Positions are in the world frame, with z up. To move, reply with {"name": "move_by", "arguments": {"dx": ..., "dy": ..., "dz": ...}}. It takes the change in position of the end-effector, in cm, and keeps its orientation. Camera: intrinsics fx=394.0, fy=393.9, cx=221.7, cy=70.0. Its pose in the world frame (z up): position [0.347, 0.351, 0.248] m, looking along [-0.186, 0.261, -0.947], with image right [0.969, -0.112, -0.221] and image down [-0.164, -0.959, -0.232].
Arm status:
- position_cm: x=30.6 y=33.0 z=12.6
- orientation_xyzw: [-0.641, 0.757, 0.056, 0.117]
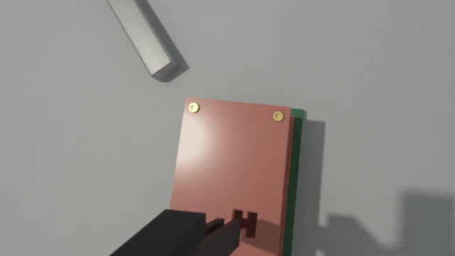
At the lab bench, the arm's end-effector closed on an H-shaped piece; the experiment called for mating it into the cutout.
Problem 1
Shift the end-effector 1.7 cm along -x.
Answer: {"name": "move_by", "arguments": {"dx": -1.7, "dy": 0.0, "dz": 0.0}}

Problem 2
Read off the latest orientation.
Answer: [-0.641, 0.757, 0.056, 0.117]
